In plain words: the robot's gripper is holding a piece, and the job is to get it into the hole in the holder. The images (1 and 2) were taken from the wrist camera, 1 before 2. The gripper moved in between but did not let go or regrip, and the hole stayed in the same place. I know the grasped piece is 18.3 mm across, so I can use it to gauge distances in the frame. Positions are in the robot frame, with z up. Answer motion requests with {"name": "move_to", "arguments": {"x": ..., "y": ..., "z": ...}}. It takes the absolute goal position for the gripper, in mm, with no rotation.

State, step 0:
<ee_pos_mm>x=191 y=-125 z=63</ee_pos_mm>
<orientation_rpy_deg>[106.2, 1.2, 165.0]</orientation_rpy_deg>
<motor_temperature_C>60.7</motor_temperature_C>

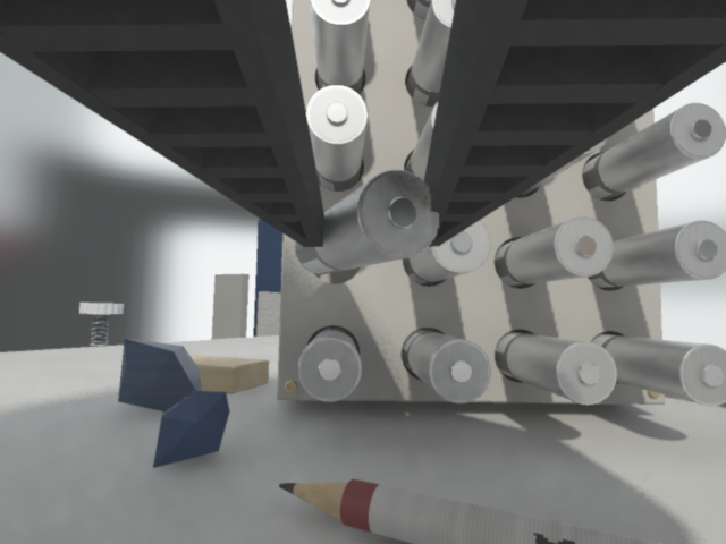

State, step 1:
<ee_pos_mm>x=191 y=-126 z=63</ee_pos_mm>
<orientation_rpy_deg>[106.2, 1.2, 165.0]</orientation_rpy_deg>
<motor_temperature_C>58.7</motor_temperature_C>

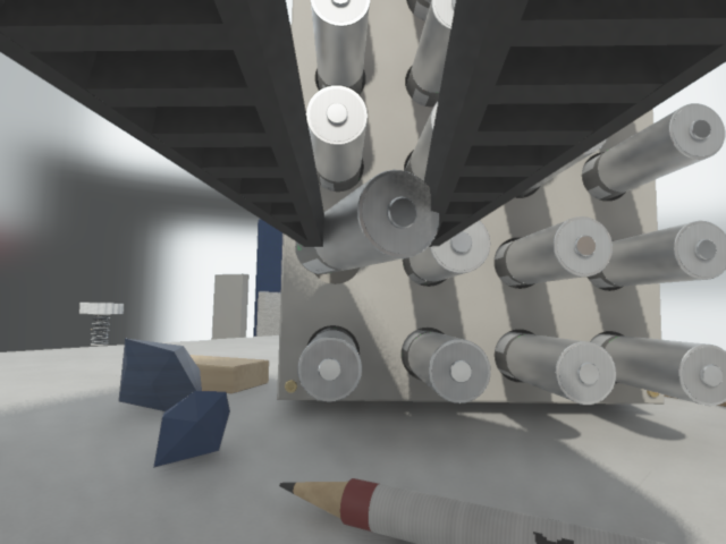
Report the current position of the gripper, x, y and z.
x=191 y=-126 z=63
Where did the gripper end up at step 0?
x=191 y=-125 z=63
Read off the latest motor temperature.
58.7 C
